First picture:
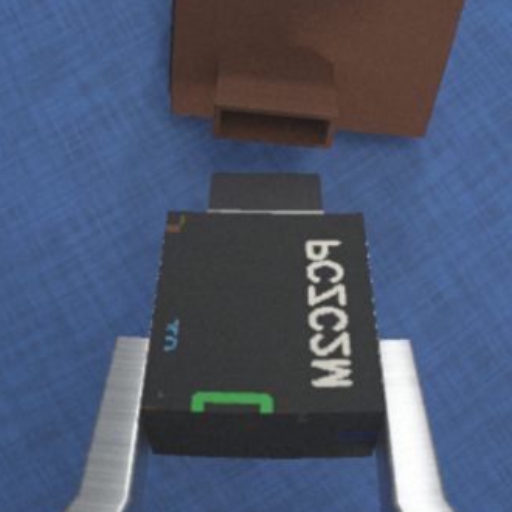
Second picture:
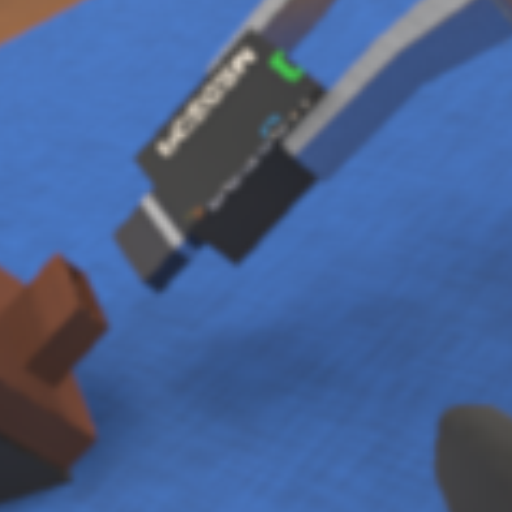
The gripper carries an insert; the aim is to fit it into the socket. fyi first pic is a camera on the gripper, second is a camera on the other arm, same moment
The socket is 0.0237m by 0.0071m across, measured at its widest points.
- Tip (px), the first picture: (265, 182)
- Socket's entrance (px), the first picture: (274, 127)
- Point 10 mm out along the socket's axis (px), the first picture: (273, 158)
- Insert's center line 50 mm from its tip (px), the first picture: (263, 393)
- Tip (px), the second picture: (134, 264)
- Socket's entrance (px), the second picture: (83, 288)
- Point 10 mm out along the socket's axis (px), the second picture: (111, 257)
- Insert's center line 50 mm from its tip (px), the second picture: (281, 102)
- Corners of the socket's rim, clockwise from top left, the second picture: (62, 257), (83, 272), (105, 320), (82, 305)
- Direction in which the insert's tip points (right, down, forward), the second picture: [-0.66, 0.72, 0.21]
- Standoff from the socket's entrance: 12.0 mm
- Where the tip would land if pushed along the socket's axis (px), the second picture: (100, 301)
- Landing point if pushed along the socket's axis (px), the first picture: (266, 145)

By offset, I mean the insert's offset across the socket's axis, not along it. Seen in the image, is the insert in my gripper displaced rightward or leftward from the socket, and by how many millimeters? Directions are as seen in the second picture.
Rightward, 5.1 mm

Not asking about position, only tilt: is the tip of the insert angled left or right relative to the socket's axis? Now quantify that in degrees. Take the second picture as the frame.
0°

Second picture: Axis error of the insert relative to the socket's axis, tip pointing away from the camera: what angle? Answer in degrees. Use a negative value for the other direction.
-1

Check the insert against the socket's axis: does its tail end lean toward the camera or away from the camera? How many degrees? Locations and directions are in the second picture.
Away, 1°

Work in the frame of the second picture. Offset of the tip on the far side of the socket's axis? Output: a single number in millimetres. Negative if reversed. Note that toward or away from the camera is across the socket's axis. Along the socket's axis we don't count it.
1.7

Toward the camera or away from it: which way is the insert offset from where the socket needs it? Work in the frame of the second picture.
Away

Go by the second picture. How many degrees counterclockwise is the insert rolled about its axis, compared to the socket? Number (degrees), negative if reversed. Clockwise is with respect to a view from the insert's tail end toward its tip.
6

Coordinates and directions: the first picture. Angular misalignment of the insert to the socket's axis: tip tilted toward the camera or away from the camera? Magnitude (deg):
0°
